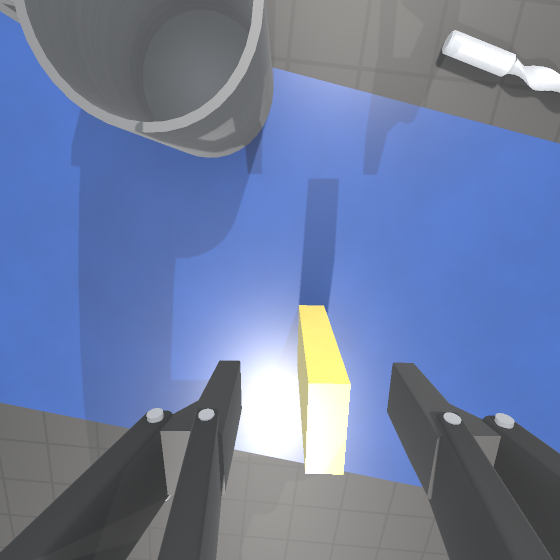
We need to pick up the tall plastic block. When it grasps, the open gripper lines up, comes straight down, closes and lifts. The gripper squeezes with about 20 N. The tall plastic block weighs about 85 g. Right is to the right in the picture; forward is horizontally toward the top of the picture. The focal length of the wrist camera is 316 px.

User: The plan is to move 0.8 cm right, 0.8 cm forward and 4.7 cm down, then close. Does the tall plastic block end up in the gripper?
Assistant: No
